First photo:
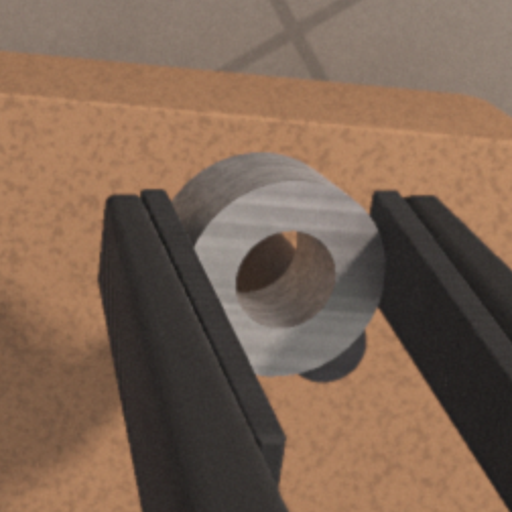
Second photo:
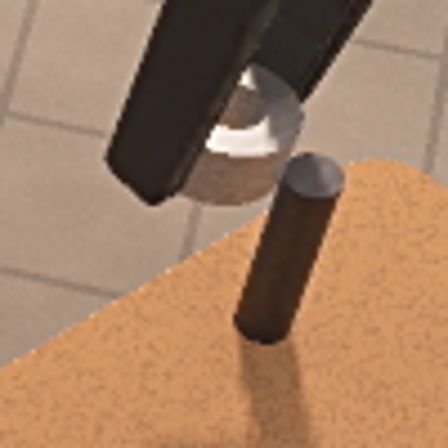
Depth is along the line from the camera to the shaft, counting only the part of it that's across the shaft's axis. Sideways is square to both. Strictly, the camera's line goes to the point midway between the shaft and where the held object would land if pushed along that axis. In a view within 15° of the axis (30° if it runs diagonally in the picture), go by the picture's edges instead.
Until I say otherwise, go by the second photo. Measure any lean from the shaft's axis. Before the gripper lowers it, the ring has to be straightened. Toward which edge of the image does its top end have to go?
Left

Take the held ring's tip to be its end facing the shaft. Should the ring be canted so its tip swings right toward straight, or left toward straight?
Right

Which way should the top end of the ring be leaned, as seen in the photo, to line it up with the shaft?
Left

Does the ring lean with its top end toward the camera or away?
away

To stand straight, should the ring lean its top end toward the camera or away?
toward

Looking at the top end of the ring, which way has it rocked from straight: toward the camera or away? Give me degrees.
Away from the camera, 4.3°

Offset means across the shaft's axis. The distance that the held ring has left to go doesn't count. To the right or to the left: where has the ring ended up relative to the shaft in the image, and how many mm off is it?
To the left, 12.8 mm
